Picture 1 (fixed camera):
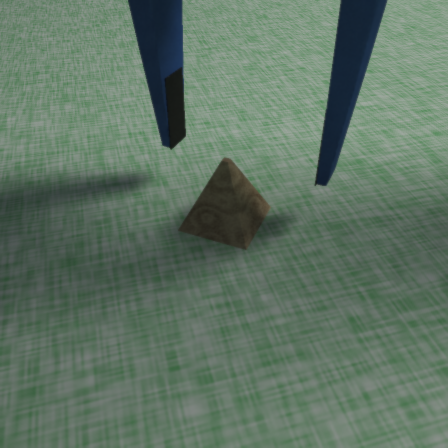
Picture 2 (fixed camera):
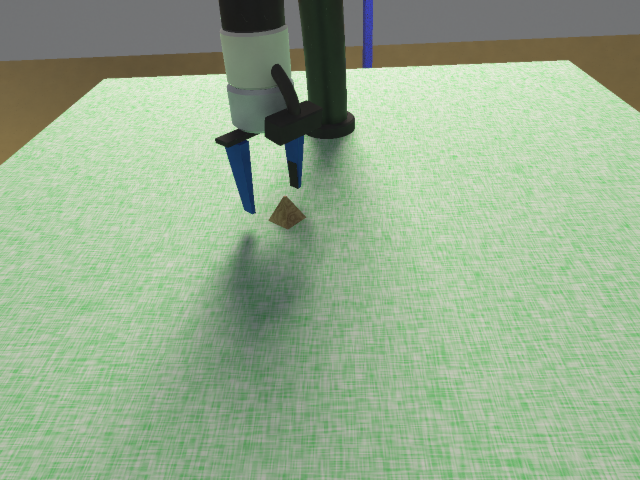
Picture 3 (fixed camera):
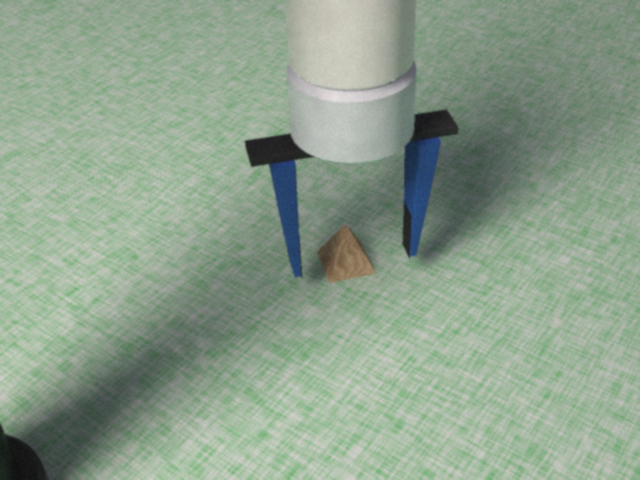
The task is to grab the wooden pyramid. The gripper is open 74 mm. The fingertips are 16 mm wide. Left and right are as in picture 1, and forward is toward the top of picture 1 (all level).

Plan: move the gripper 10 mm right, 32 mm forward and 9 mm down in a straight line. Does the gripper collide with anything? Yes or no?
No
